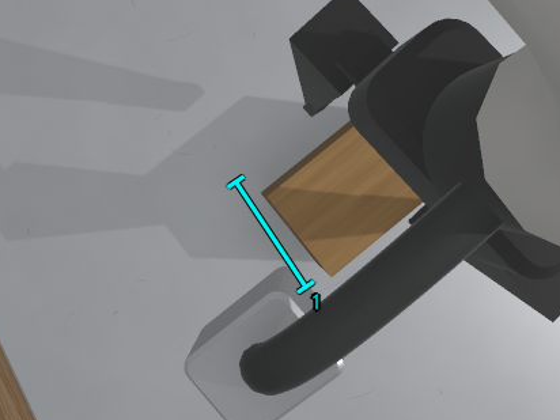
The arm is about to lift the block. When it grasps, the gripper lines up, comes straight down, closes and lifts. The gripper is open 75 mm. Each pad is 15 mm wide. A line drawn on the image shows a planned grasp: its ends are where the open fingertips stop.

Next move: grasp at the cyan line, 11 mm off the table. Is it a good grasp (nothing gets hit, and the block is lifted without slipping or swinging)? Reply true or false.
false
